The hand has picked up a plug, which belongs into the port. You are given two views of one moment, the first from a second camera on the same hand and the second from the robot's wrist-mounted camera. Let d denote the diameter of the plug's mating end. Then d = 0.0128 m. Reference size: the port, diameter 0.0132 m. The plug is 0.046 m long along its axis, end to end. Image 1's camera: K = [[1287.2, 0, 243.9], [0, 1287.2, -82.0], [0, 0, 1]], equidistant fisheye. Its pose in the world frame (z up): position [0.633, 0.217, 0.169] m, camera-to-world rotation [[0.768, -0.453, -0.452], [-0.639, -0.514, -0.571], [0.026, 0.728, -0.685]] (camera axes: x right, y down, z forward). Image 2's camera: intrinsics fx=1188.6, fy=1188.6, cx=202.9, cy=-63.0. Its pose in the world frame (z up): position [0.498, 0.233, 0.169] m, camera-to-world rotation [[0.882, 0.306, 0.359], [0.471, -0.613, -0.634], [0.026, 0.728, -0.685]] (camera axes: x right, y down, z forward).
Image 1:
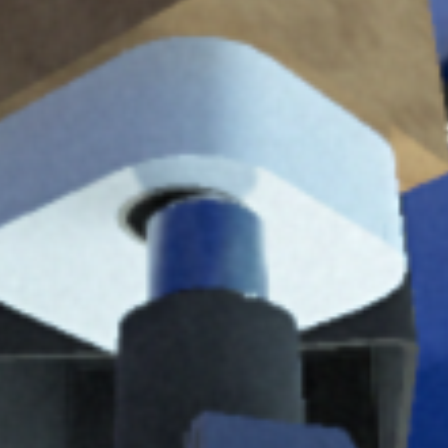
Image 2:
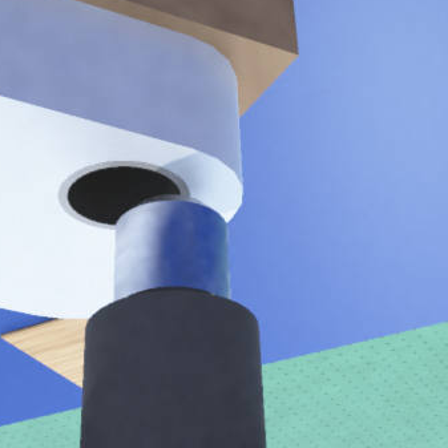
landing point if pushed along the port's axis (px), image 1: (206, 197)
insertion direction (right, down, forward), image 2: [-0.03, -0.73, 0.68]
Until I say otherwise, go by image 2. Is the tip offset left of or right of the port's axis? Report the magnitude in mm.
right, 5 mm
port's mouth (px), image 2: (124, 196)
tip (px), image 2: (171, 214)
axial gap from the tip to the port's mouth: 2 mm
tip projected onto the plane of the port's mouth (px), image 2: (171, 198)
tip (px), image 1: (206, 214)
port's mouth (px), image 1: (184, 220)
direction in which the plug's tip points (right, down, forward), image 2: [-0.03, -0.73, 0.68]
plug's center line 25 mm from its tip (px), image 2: (173, 435)
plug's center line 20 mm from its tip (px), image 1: (208, 384)
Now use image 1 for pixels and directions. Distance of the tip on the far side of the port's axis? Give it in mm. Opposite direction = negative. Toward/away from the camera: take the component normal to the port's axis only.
-5
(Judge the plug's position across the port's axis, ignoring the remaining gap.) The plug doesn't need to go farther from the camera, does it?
Yes, it does.
